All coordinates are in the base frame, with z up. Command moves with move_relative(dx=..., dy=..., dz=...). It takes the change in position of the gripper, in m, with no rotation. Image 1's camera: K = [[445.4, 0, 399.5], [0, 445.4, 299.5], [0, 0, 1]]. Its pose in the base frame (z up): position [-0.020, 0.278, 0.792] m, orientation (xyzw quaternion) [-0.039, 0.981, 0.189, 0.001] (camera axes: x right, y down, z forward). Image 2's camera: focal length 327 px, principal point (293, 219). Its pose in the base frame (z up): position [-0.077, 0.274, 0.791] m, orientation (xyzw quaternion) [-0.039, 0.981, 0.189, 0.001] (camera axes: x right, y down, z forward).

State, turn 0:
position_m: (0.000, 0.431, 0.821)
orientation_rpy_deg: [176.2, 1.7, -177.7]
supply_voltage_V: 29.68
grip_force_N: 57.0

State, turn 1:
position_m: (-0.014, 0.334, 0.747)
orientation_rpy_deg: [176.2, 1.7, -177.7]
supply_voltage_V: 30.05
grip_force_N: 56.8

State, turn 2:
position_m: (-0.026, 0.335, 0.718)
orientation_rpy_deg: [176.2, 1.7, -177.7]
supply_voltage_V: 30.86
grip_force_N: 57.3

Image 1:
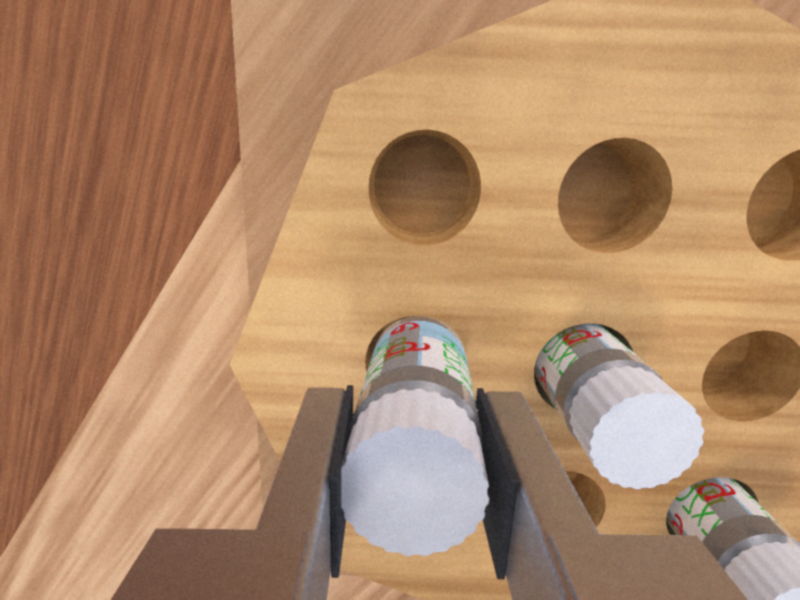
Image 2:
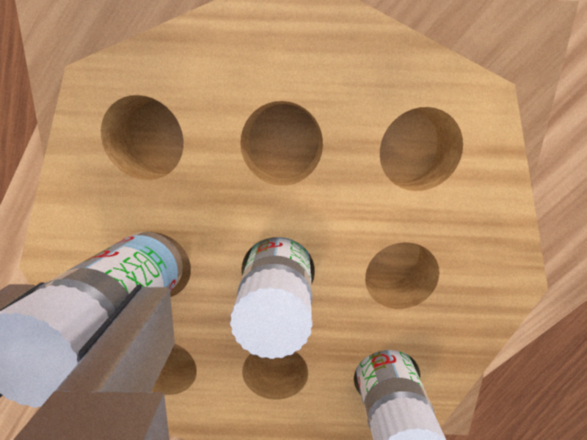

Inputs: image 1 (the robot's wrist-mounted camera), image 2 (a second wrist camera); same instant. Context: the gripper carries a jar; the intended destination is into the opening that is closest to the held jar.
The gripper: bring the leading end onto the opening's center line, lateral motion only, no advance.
move_relative(dx=0.001, dy=0.003, dz=0.000)
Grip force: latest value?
57.3 N
